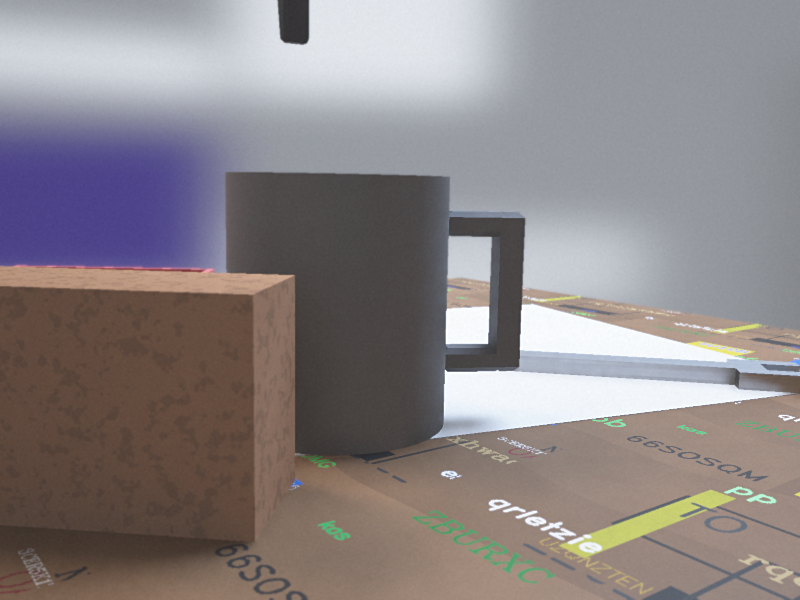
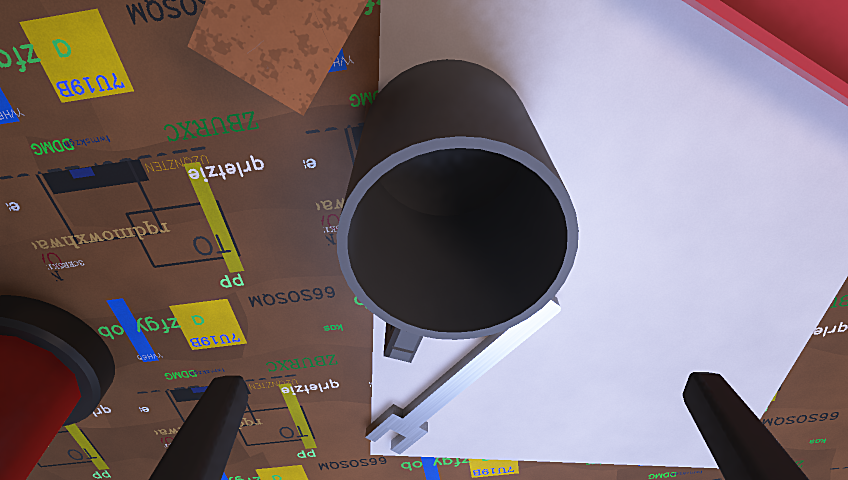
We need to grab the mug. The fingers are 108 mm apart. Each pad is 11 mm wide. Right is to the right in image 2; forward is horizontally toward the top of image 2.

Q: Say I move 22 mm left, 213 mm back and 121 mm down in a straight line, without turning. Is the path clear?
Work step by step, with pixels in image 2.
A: Path of the gripper's tip: (465, 386) to (405, 470)
Height above the table: 142 mm to 20 mm
Nothing is in the way.
Answer: Yes
